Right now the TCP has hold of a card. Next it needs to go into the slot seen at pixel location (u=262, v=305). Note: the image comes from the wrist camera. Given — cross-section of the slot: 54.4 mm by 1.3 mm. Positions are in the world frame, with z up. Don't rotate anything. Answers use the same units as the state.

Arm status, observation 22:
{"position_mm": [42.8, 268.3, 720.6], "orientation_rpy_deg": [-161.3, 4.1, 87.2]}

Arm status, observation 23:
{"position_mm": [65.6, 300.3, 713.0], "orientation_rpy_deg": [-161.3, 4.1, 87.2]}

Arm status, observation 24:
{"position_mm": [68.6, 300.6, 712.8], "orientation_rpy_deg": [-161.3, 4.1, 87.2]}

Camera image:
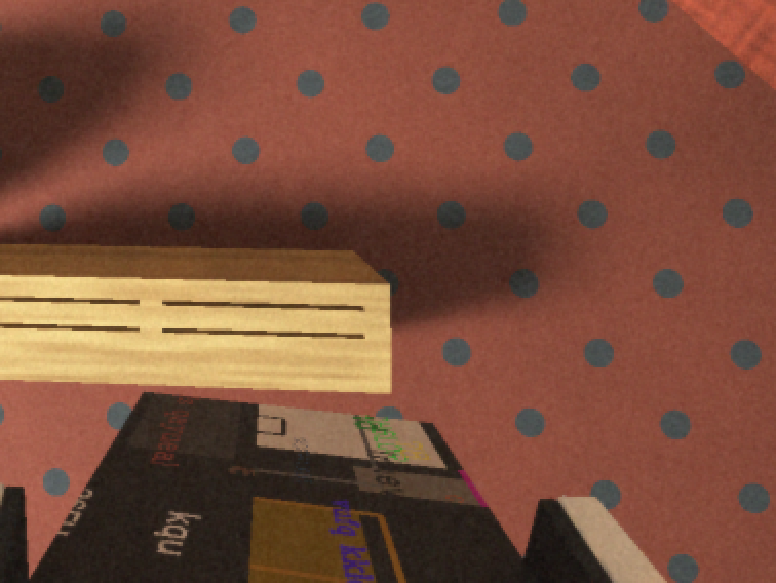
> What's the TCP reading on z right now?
712.8
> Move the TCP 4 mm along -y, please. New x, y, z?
[68.6, 296.6, 712.8]
